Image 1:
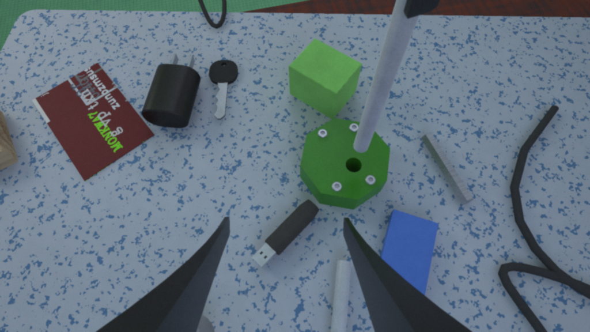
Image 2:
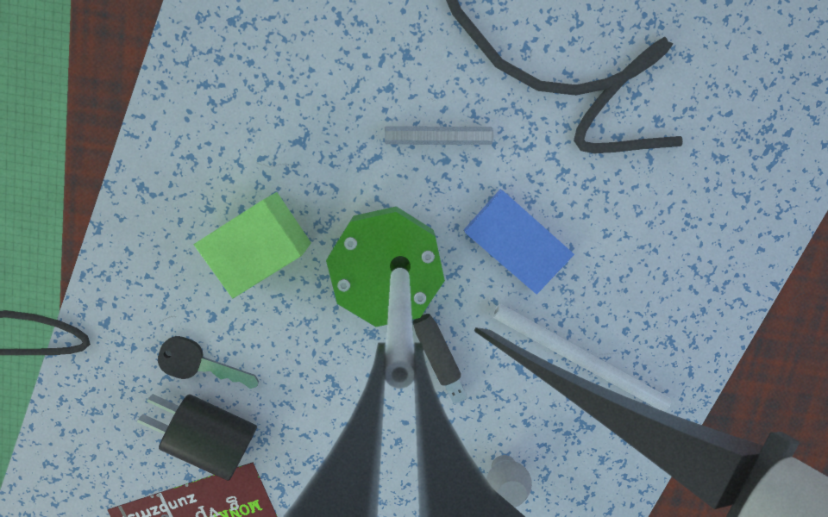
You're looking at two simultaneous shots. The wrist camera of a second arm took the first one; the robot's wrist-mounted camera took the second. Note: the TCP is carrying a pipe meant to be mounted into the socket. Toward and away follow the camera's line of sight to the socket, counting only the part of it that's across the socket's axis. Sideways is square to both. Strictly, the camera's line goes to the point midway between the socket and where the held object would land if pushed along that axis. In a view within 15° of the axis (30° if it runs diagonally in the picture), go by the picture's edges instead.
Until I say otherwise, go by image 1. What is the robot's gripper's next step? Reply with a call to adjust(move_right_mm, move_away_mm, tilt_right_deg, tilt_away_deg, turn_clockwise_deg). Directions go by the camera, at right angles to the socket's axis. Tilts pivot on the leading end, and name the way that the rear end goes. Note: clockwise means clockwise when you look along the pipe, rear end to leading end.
adjust(-0.5, -0.5, 0, 0, 0)
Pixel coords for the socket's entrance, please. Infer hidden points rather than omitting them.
[353, 164]
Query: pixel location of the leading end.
[360, 146]
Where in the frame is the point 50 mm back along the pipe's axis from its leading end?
[379, 89]
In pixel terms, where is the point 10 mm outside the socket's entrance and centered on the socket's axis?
[356, 157]
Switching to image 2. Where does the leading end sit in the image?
[399, 277]
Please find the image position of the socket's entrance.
[400, 266]
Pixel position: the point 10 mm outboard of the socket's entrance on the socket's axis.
[400, 271]
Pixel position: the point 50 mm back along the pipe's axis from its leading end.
[399, 311]
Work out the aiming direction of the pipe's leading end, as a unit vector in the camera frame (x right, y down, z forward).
[-0.02, -0.22, 0.98]
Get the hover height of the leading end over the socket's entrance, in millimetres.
23.9 mm
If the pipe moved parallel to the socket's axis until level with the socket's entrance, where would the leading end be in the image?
[400, 264]
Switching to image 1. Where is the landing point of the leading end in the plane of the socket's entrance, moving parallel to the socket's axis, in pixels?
[354, 164]
